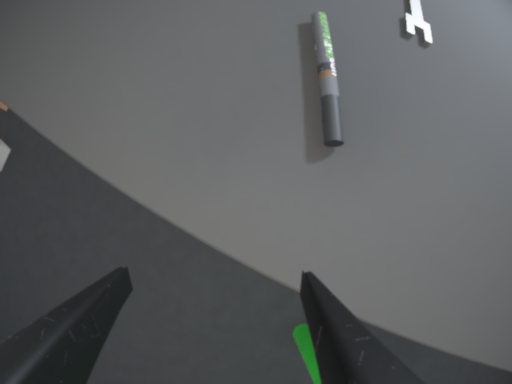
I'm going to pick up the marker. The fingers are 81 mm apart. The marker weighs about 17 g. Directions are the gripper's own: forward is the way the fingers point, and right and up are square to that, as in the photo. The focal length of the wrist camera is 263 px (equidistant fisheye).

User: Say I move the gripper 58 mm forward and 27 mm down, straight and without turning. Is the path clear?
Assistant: Yes
